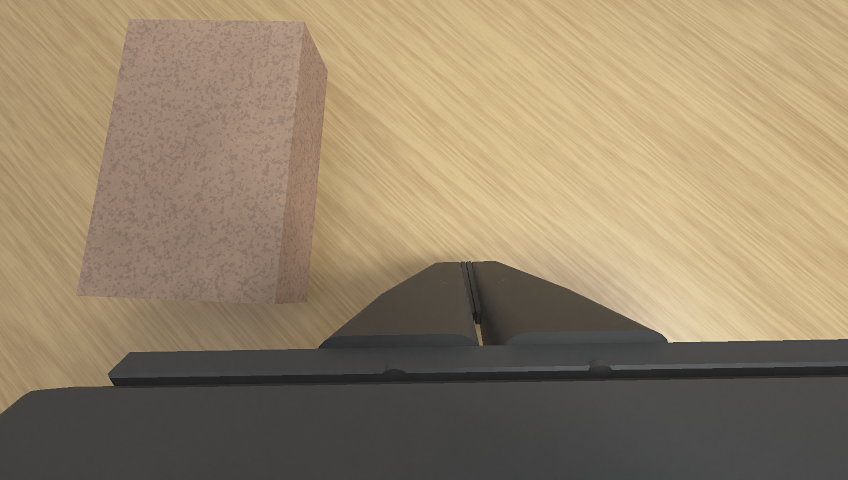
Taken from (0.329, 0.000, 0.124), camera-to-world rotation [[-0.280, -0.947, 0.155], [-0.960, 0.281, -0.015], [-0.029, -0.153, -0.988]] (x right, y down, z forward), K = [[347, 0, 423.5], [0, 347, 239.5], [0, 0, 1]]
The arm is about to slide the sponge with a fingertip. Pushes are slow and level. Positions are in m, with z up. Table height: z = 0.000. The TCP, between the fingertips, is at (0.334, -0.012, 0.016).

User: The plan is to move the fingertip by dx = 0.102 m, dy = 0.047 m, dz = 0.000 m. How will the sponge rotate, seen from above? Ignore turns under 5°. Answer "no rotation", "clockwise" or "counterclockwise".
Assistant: counterclockwise

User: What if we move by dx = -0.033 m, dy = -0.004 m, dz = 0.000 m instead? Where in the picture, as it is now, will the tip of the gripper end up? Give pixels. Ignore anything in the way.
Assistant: (511, 368)

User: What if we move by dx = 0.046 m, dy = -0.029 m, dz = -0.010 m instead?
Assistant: (503, 124)
